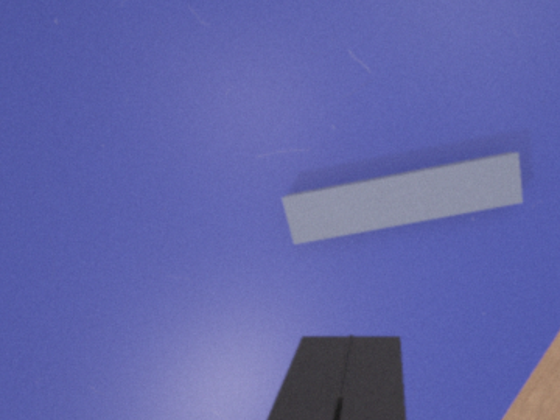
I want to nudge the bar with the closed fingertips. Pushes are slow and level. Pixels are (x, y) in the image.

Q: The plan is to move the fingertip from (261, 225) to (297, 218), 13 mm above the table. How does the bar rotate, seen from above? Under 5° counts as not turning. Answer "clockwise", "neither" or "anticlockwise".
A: neither
